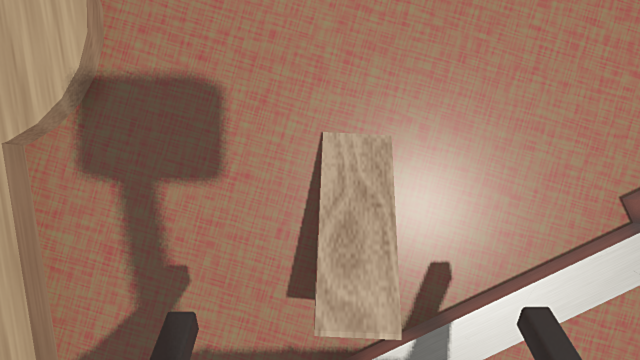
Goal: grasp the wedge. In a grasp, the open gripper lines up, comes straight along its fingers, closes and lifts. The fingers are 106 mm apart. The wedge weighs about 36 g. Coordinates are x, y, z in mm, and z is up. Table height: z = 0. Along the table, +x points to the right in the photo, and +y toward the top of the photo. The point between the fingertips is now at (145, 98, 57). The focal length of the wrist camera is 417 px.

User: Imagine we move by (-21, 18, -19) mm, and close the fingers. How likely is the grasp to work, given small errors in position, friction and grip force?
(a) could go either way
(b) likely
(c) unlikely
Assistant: c

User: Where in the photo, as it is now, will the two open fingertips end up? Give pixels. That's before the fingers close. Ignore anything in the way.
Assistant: (155, 254) and (438, 250)

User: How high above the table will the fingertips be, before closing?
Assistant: 38 mm
